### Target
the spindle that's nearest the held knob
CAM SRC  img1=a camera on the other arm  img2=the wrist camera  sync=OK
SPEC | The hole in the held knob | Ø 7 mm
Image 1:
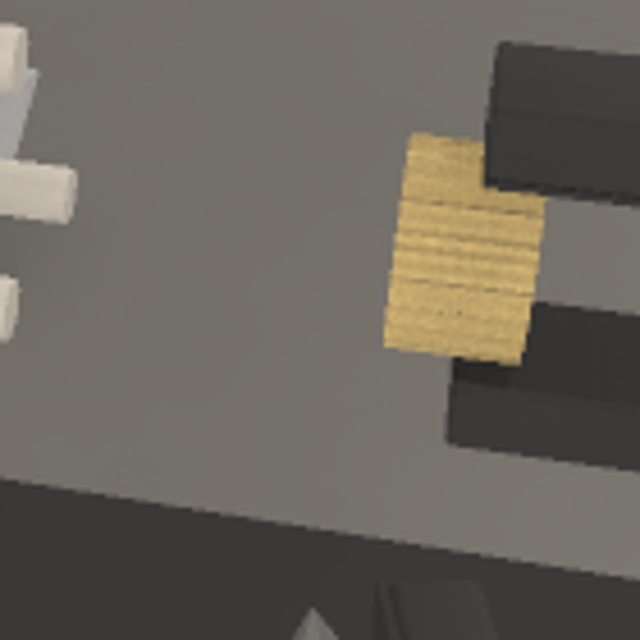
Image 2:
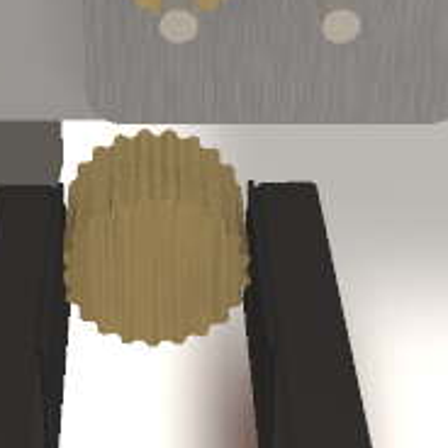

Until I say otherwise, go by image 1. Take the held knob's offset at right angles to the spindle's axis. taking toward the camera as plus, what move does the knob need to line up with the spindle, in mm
+8.9 mm

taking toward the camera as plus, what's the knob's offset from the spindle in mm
-8.9 mm
